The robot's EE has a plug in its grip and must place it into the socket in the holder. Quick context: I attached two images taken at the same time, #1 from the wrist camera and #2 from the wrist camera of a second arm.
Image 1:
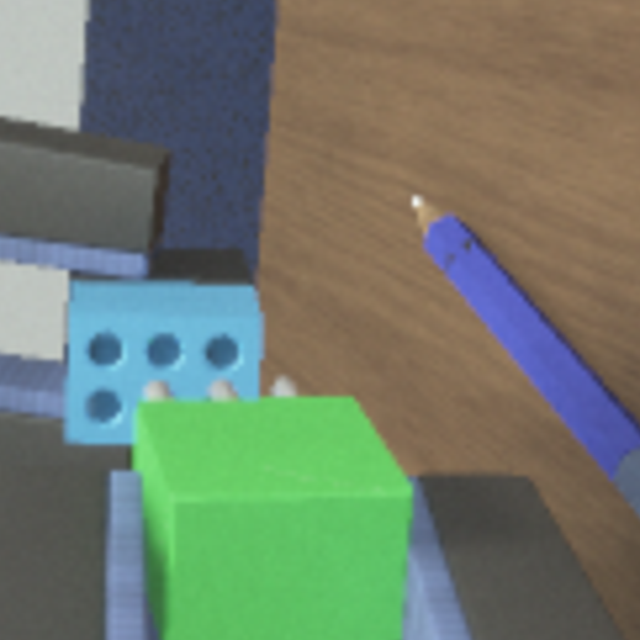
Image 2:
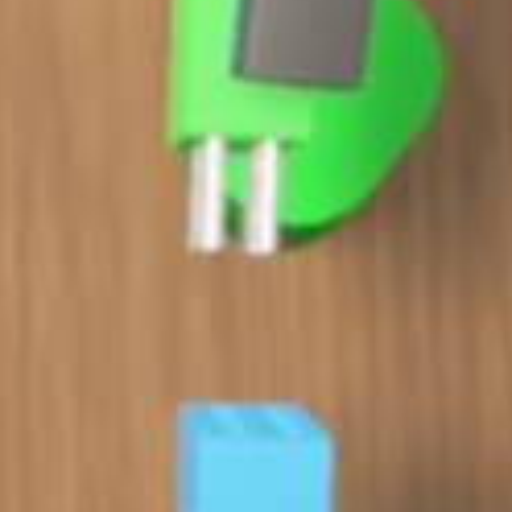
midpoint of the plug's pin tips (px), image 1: (220, 421)
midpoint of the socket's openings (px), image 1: (163, 380)
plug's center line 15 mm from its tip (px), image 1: (254, 495)
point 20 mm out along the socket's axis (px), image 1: (170, 460)
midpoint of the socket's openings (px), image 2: (251, 420)
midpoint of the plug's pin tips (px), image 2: (231, 250)
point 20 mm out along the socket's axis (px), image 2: (257, 204)
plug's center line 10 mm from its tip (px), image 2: (236, 144)
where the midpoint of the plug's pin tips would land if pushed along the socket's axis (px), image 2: (227, 412)
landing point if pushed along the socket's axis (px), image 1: (210, 363)
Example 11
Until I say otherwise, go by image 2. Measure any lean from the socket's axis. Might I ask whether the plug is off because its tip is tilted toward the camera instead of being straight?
Yes
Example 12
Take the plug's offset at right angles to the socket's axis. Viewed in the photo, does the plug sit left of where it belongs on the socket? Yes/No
Yes
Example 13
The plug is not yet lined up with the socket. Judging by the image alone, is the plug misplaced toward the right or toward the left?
Toward the left
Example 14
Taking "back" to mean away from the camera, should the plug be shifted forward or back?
forward
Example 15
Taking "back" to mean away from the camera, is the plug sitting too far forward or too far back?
too far back
